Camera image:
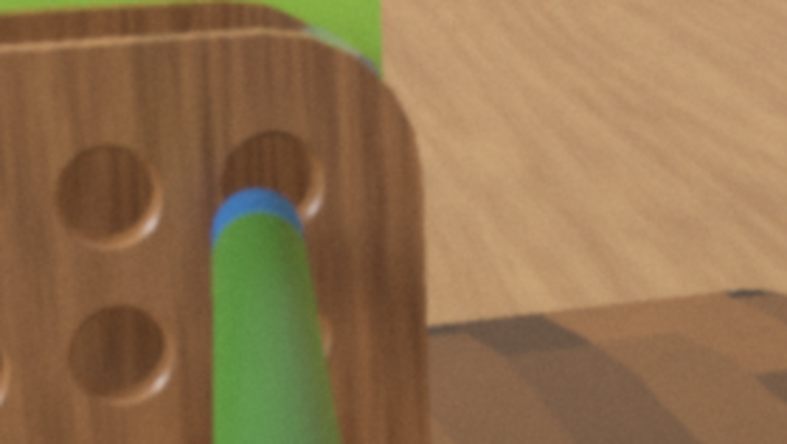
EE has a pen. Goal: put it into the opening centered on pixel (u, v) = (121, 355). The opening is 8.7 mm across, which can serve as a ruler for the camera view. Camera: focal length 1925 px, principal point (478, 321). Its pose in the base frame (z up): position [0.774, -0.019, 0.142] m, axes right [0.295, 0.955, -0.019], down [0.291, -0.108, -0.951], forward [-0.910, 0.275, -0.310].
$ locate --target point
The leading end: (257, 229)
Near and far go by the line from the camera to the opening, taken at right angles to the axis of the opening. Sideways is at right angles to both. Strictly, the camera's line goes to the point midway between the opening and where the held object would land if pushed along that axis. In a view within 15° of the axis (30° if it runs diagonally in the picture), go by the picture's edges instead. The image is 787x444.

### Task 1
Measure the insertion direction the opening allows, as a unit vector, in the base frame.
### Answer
[-1.00, 0.00, 0.00]
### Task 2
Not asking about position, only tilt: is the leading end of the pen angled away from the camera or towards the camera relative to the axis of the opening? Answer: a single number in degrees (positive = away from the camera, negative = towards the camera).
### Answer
5
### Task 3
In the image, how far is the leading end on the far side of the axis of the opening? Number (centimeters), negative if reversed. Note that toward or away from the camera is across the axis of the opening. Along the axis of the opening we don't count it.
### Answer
-0.5
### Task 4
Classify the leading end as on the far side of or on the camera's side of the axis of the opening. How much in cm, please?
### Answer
Camera's side, 0.5 cm
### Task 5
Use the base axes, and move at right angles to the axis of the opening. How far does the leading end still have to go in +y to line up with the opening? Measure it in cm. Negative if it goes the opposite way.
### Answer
-1.3
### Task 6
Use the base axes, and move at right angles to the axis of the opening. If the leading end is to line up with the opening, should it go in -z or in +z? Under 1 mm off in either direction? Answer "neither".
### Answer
-z
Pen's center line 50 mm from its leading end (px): (274, 418)
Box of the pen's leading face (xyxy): [223, 197, 290, 261]
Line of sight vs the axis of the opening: 19°
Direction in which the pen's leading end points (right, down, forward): [-0.13, -0.29, 0.95]
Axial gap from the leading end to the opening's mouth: 0.2 cm
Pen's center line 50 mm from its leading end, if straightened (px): (399, 415)
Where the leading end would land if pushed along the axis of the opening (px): (253, 224)
